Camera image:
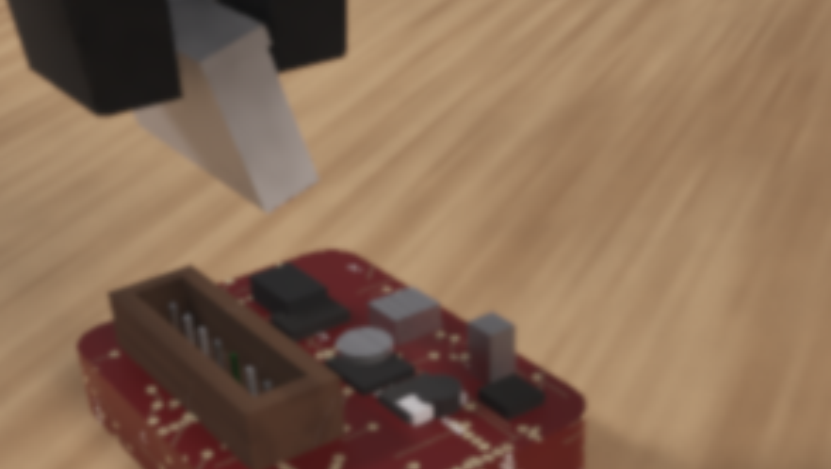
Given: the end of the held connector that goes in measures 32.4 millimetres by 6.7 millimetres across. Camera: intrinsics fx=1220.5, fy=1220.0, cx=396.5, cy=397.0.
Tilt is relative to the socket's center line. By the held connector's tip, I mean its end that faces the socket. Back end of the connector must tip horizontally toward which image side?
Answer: Right
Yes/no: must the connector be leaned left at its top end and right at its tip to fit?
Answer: no
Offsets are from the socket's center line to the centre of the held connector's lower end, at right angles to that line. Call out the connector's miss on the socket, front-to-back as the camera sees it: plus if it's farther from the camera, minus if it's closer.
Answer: -4.0 mm
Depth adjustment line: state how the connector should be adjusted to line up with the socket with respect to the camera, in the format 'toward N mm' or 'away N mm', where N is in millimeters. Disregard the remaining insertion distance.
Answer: away 4.0 mm
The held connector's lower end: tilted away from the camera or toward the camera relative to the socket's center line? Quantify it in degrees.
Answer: away, 7 degrees
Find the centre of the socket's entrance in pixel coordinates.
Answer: (215, 331)
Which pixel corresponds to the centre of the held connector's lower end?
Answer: (222, 152)
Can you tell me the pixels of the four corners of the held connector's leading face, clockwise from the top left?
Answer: (139, 127), (185, 99), (320, 182), (267, 216)
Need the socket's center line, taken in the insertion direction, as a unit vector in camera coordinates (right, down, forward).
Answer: [0.05, 0.84, 0.54]
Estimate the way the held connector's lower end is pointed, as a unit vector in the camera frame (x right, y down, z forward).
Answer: [0.28, 0.70, 0.65]
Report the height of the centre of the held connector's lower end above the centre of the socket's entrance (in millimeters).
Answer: 24.7 mm
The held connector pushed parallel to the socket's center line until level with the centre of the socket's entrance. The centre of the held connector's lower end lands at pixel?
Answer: (249, 343)
